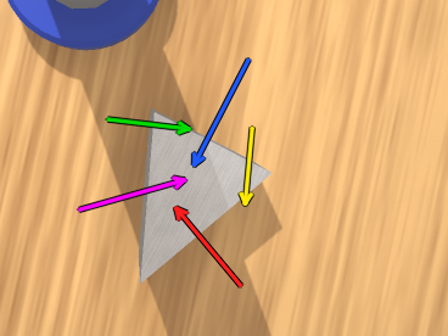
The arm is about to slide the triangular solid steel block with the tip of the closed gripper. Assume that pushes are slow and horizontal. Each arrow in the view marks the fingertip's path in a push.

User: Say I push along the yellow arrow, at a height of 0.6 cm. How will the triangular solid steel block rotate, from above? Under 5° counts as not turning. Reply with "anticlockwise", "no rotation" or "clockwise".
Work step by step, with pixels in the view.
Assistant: The push goes from (252, 128) to (245, 203).
In the view, it goes mostly down.
The center of mass is at (184, 181). Projected to the push's height, it's at (181, 177).
The push's line passes right of the center of mass.
Pushing down, right of the center of mass, turns it clockwise.
Answer: clockwise
